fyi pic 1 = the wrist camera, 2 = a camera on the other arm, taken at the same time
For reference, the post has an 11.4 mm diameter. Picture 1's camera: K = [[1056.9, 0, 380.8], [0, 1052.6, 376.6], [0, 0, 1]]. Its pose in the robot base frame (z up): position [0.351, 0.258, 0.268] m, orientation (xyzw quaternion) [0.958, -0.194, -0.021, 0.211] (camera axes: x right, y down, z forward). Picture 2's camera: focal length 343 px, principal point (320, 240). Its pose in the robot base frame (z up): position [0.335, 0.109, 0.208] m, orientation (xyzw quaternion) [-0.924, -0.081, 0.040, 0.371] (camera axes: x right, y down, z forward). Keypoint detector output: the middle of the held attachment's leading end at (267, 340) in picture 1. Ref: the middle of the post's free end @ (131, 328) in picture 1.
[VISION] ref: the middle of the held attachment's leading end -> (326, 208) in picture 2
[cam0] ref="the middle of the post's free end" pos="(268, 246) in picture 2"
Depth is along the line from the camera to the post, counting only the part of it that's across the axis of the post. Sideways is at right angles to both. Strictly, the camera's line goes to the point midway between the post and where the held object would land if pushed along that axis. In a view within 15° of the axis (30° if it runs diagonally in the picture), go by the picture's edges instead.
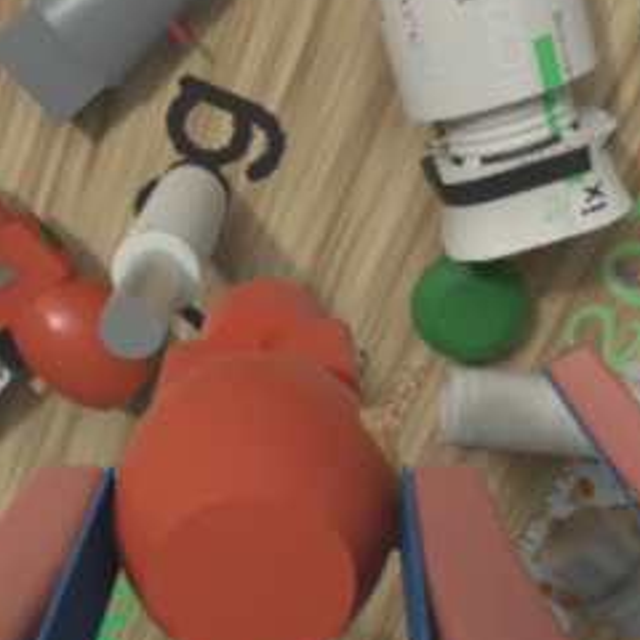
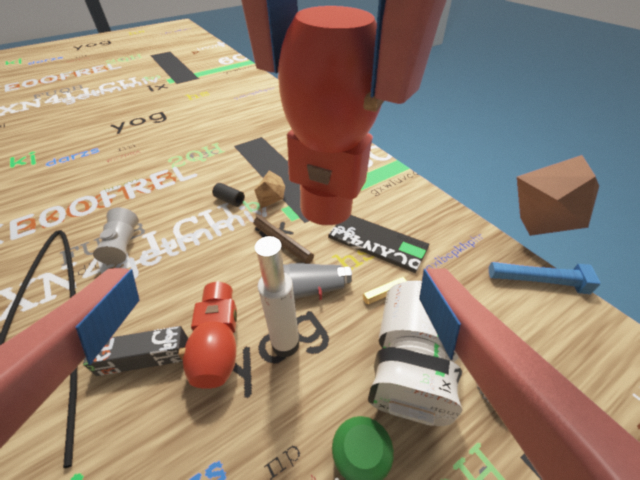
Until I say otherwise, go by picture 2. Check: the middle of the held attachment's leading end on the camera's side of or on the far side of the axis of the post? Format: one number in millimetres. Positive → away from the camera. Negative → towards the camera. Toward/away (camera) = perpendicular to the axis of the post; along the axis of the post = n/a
-9.5
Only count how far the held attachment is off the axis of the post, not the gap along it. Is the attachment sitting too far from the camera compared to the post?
No
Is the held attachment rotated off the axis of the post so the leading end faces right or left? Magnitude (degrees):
left, 2 degrees
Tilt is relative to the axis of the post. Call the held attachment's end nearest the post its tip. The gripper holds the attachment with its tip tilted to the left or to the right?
The tip is tilted to the left.
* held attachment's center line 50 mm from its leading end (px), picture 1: (256, 514)
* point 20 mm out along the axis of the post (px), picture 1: (109, 375)
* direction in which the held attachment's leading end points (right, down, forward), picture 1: [-0.08, -0.40, 0.91]
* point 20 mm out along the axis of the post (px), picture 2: (262, 213)
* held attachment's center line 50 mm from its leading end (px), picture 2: (332, 71)
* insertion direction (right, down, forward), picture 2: [0.01, 0.69, 0.72]
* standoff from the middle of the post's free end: 27.8 mm
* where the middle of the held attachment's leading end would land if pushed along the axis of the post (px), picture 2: (326, 256)
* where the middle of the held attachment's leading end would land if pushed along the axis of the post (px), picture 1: (276, 278)
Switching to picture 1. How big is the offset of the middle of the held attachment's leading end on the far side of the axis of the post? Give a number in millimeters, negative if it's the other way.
-17.2
